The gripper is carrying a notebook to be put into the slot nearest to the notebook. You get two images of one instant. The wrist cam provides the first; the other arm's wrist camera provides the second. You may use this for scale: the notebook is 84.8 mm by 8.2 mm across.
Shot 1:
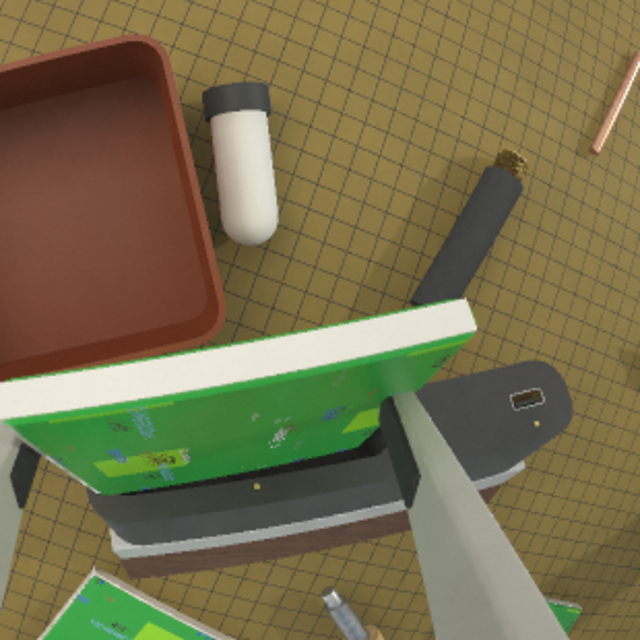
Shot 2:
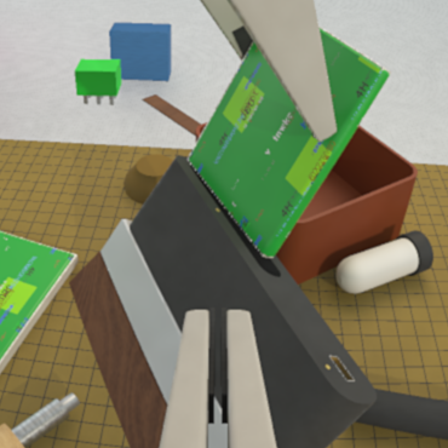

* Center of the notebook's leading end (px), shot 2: [226, 204]
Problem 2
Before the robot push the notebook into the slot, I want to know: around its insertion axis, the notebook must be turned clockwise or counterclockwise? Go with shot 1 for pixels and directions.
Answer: Clockwise
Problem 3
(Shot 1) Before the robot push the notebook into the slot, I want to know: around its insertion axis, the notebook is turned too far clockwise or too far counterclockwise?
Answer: Too far counterclockwise
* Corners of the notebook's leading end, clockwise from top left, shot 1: [98, 474], [354, 426], [359, 444], [101, 493]
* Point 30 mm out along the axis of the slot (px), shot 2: [267, 168]
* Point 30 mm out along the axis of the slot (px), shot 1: [257, 427]
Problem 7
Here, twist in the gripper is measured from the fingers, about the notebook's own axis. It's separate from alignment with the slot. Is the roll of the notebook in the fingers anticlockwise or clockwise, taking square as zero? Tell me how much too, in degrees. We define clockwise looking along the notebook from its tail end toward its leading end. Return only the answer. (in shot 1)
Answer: Anticlockwise, 11°
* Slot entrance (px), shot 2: [231, 215]
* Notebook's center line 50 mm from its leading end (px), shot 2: [276, 120]
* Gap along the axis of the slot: 1.4 mm
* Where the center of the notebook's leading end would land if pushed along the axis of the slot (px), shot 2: [224, 207]
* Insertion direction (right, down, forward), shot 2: [-0.56, 0.78, 0.27]
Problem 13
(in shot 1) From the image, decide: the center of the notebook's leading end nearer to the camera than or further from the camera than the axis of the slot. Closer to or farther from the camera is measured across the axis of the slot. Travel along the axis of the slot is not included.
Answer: Nearer
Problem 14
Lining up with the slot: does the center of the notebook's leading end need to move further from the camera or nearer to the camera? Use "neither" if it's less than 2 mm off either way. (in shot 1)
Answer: Further
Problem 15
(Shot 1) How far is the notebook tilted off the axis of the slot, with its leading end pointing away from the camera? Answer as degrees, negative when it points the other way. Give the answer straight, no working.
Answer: 6
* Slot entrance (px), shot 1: [251, 457]
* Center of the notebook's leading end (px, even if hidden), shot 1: [230, 462]
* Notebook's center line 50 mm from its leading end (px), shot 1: [235, 427]
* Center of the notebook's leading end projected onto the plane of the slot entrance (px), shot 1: [230, 463]
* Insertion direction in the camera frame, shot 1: [0.00, 0.59, 0.81]
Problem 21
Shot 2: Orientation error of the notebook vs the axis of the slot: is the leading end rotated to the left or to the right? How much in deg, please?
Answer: Right, 5°
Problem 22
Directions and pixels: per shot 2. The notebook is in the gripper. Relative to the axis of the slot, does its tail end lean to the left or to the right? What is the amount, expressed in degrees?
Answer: Left, 5°
